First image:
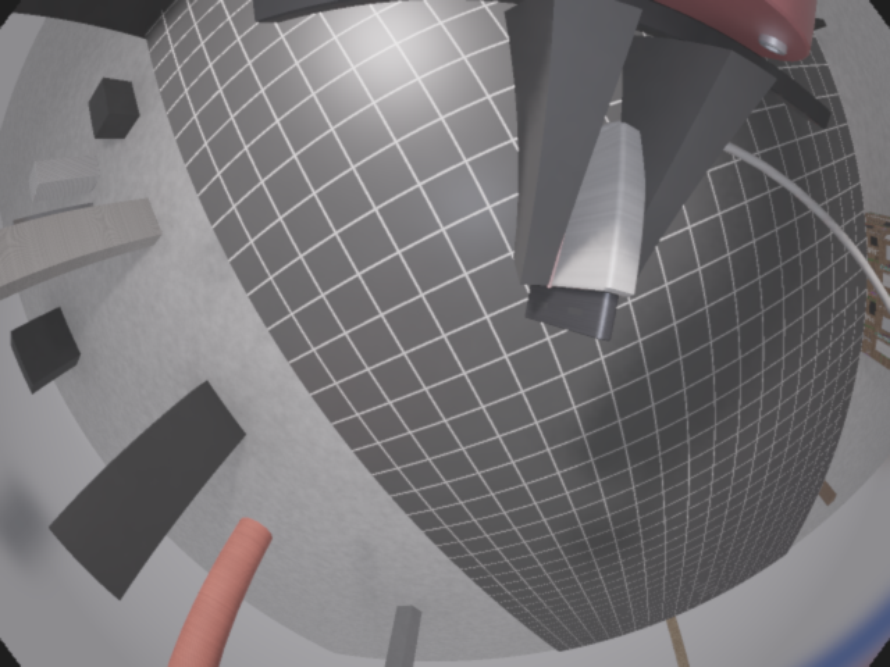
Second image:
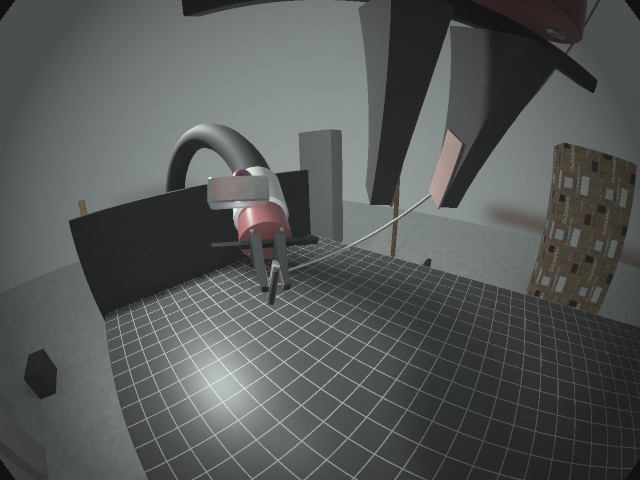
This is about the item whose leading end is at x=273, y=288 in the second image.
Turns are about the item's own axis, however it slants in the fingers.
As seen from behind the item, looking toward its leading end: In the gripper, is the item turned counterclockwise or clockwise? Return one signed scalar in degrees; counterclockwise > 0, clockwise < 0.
13
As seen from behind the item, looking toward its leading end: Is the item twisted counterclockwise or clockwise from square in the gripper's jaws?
counterclockwise
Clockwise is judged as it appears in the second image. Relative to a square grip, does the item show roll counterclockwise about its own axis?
no
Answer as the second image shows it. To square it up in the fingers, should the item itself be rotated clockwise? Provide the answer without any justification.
no
